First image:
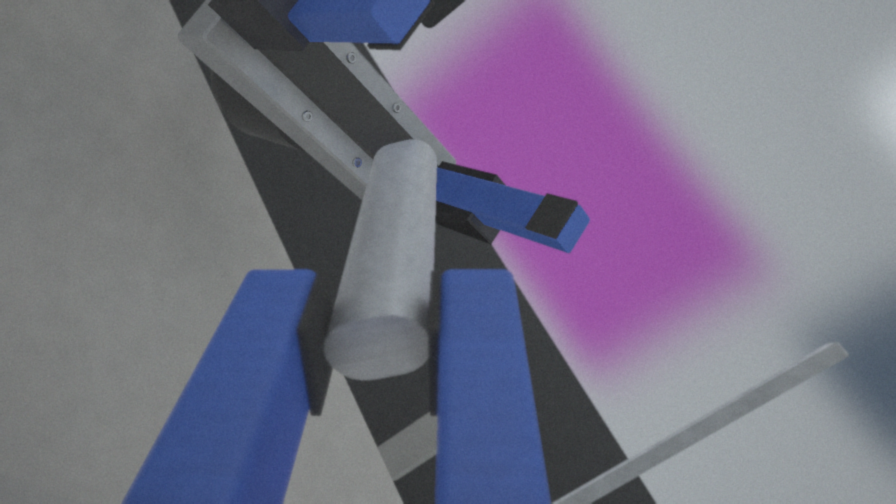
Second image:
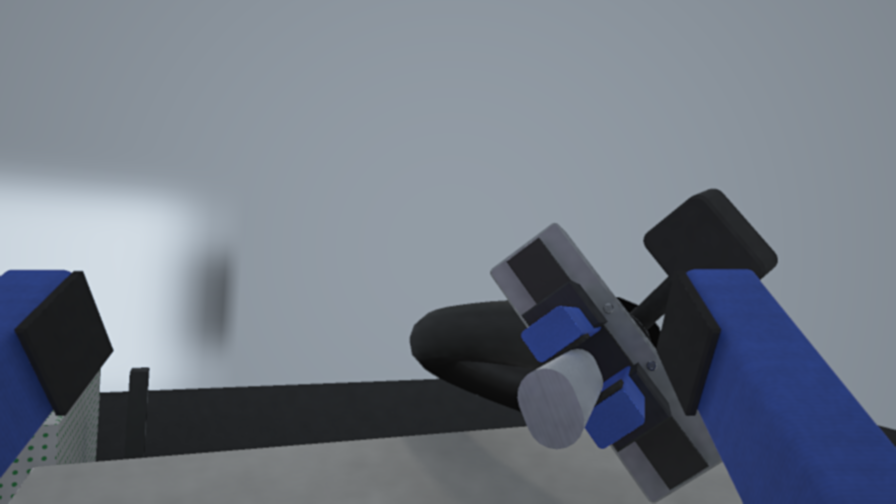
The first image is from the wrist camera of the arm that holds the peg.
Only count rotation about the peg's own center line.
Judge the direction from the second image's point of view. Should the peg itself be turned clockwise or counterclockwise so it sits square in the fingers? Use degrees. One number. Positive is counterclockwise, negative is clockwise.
13.6
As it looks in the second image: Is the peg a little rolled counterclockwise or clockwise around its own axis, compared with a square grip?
clockwise
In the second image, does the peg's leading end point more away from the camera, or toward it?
toward
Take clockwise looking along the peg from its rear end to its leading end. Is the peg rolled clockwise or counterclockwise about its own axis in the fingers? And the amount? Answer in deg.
counterclockwise, 13.6°
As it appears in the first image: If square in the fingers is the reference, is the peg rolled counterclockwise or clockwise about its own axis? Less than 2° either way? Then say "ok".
counterclockwise
